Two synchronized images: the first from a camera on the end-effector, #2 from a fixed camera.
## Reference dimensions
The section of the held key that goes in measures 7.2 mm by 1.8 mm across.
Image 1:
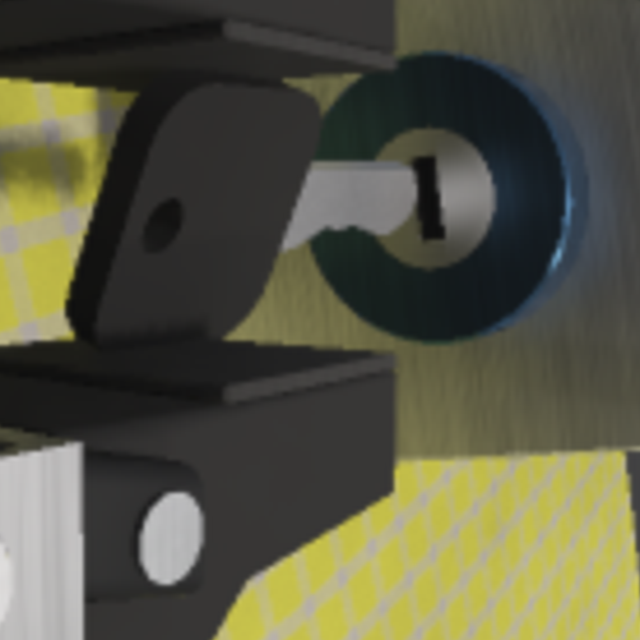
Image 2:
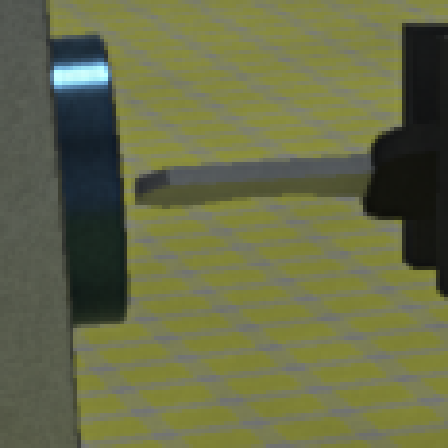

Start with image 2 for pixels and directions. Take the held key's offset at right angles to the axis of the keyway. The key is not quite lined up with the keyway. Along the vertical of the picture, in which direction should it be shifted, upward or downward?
Upward

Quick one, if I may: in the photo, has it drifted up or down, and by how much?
Down, 1.4 mm

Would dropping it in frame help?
No
